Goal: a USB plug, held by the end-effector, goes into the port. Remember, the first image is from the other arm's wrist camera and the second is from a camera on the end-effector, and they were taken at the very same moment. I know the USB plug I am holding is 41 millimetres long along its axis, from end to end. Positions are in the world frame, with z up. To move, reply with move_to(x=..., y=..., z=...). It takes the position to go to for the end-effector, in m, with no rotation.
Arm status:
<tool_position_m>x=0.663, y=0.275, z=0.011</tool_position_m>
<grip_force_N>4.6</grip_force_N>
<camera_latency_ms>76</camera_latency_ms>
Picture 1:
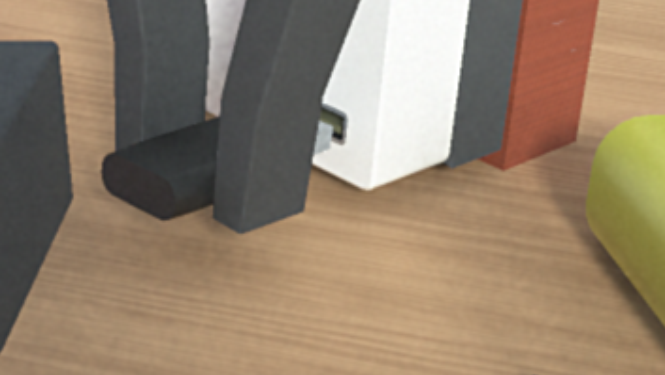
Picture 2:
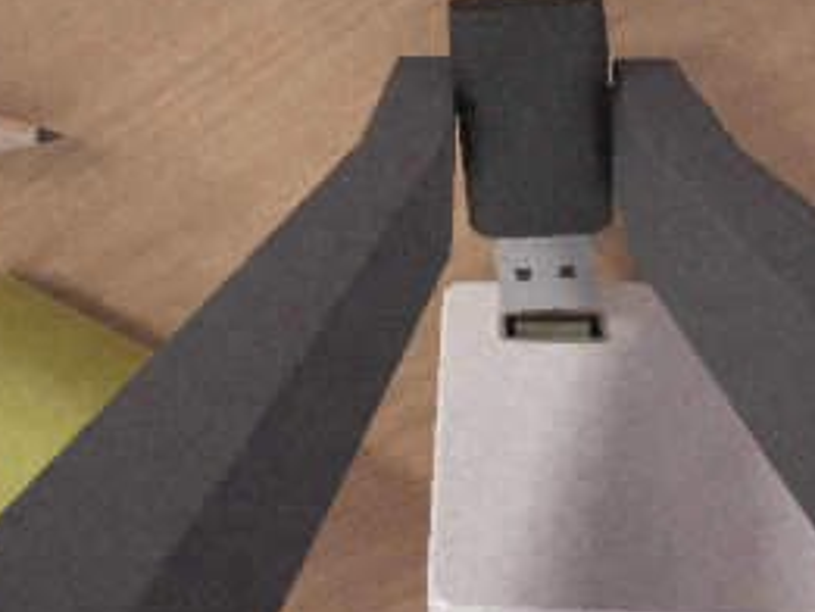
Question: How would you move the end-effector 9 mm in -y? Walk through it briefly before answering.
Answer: Now at x=0.663, y=0.275, z=0.011
Move by x=0.000, y=-0.009, z=0.000
x: 0.663 + 0.000 = 0.663
y: 0.275 - 0.009 = 0.266
z: 0.011 + 0.000 = 0.011
Final answer: move_to(x=0.663, y=0.266, z=0.011)
